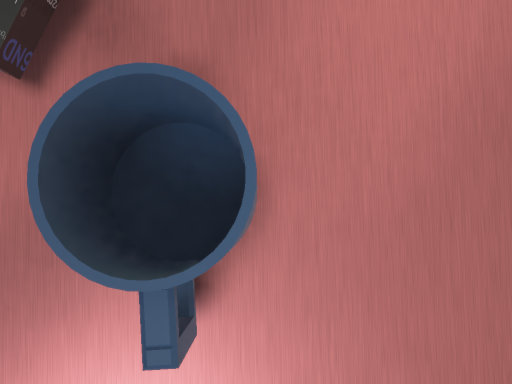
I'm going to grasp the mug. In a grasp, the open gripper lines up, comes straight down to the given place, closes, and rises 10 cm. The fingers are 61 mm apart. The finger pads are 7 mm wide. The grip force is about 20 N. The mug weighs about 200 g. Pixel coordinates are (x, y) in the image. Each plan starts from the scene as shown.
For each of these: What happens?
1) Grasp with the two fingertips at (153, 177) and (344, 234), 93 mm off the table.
The fingers miss it, and close on air.
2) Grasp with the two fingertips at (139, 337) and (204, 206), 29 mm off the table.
It swings in the fingers, since they grip too far from its center of mass.
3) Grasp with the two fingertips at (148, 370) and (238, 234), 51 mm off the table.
A finger hits the mug on the way in.
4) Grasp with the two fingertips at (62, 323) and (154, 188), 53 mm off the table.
It's held firmly, and lifts cleanly.
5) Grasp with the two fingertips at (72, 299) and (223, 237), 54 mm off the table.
A finger hits the mug on the way in.
